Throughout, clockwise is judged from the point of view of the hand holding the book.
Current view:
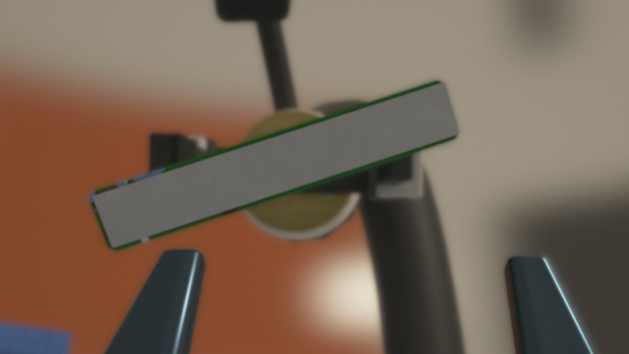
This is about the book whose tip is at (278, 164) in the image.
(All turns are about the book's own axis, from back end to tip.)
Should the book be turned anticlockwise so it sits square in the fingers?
yes
